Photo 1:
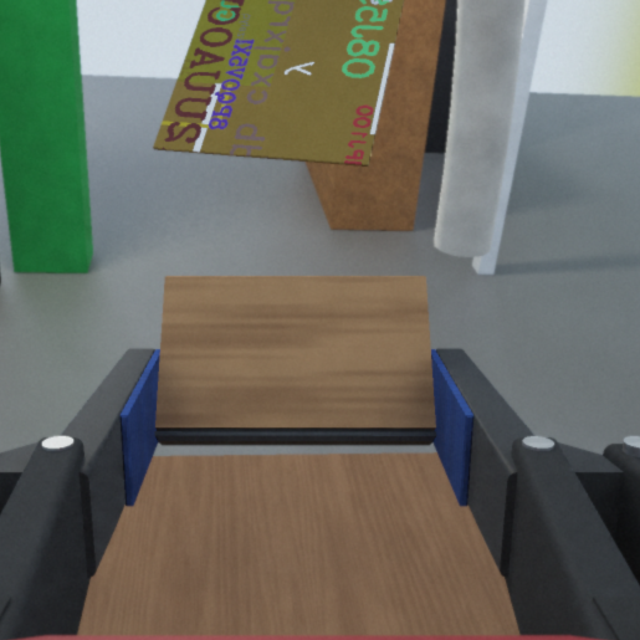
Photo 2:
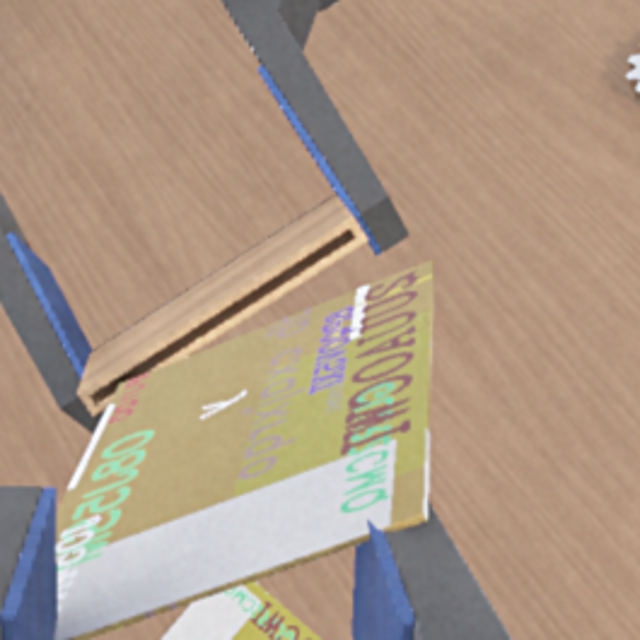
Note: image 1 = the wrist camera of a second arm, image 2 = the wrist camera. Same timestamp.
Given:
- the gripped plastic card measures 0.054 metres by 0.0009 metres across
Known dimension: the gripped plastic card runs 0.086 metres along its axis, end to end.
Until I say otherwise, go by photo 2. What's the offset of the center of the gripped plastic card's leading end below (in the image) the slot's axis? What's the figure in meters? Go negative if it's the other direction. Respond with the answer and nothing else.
-0.0048
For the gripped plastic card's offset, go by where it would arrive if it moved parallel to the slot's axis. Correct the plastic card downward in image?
Yes
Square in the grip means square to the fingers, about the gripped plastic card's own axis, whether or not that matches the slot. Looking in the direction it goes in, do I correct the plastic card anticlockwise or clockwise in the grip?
clockwise
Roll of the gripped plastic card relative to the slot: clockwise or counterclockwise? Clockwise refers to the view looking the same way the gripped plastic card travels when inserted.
clockwise
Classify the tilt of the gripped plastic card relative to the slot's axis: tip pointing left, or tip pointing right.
right
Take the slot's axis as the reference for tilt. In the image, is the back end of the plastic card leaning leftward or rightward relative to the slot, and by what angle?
Leftward, 8°
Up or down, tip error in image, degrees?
Up 10°
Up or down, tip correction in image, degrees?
Down 10°
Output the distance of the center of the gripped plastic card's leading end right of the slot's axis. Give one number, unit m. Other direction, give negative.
0.0077
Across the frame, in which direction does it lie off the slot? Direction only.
right
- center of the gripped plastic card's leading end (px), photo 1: (257, 157)
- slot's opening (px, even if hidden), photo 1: (295, 280)
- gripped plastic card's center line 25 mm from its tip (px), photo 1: (279, 80)
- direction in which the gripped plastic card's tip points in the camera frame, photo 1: [-0.21, 0.88, -0.42]
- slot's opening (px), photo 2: (221, 318)
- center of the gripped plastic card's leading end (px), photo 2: (272, 325)
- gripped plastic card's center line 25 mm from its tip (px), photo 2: (255, 386)
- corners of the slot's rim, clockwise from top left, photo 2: (90, 395), (348, 229), (355, 239), (97, 404)
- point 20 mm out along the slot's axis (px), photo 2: (222, 339)
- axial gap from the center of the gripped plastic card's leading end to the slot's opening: 0.0332 m
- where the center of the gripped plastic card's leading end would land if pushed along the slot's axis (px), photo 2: (264, 290)
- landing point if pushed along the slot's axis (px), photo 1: (255, 280)
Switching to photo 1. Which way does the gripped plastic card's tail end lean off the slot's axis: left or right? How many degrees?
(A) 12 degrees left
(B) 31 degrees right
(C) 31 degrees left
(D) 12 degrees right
D
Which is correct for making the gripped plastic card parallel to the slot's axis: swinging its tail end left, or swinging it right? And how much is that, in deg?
12 degrees left
